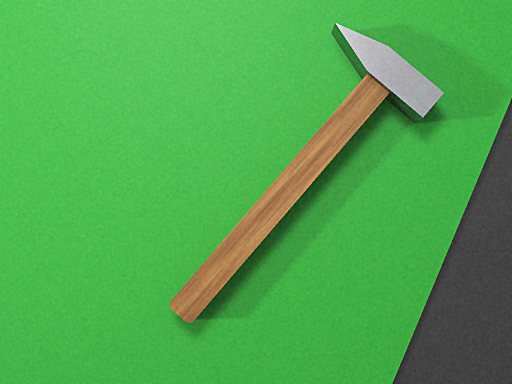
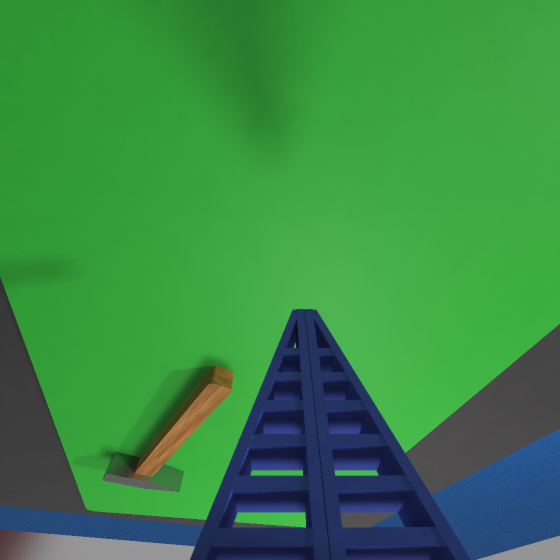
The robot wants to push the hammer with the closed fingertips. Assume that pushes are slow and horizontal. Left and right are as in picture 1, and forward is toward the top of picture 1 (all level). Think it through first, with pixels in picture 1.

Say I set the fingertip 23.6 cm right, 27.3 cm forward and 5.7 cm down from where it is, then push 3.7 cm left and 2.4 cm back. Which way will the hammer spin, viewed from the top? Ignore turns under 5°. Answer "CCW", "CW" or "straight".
Center of mass: (375, 92)
Path: (433, 56) to (378, 92)
Looking along the push, its line passes 0.1 cm left of the center of mass.
That leaves almost no lever to turn it.
Answer: straight
